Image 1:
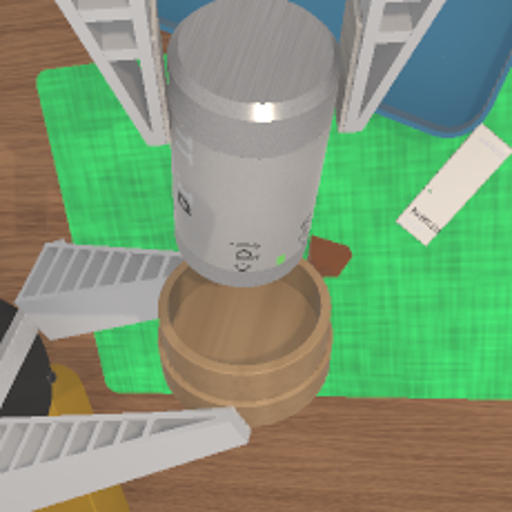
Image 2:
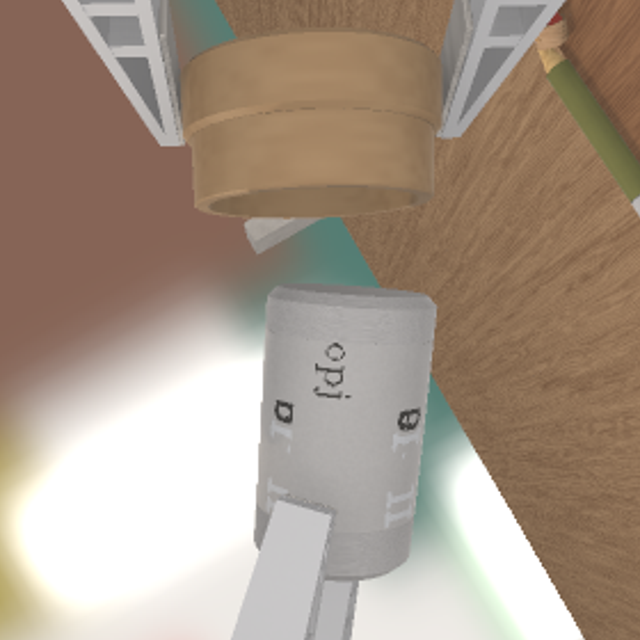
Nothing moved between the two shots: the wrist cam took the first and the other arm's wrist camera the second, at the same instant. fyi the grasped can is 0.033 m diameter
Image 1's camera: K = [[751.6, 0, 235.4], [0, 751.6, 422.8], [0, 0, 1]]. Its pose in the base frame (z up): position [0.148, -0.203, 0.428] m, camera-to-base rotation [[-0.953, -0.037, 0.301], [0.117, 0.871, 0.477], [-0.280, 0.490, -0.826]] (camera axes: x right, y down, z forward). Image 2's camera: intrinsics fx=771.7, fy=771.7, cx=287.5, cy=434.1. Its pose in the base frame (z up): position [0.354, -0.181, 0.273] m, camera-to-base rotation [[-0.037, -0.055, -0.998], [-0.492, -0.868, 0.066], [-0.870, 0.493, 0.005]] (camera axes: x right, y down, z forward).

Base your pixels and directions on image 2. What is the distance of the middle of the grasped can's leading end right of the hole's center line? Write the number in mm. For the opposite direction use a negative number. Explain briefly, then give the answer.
Leading end at [352, 290], hole at [313, 204]
Gap along the axis ≈ 16.6 mm
Pushed straight in, it lands at [350, 201]
Its miss has a component of 37.2 px right
Scale that way ≈ 5.2 px/mm
Offset = 37.2 / 5.2 = 7.2 mm
Answer: 7.2
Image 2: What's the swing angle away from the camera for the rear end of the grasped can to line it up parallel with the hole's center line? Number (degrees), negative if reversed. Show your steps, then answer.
If it were straight, the grasped can would be seen about 89° from end-on
It's seen about 94° from end-on
Its rear end leans 94 - 89 = 5° away from the camera, so its leading end points toward the camera
Answer: -5
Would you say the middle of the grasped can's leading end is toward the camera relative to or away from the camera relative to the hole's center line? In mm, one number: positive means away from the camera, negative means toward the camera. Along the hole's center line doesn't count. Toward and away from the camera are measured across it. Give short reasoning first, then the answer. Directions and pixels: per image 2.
Image 2: leading end at [352, 290], hole at [313, 204]
Image 1: leading end at [241, 237], hole at [244, 303]
Let g be the gap along the axis, d the offset away from image 2's camera, and s the offset to the right in image 2
s ≈ 7.2 mm
In image 2 it looks 16.2 mm out along the axis: 0.99 g + 0.13 d = 16.2
In image 1 it looks -0.3 mm across the axis (right is positive): 0.98 d + 0.18 s = -0.3
Solving: g = 16.6 mm, d = -1.6 mm
Answer: -1.6
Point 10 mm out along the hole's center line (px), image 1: [243, 277]
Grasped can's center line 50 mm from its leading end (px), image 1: [254, 69]
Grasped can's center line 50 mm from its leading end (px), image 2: [332, 530]
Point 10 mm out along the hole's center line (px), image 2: [315, 257]
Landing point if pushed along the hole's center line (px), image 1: [242, 282]
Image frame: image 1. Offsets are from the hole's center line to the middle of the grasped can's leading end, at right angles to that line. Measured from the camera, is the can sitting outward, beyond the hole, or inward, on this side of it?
Outward
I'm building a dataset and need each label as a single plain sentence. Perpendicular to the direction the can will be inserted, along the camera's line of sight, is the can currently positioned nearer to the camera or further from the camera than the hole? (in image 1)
It is positioned further from the camera.
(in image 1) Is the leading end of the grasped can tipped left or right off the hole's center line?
Left
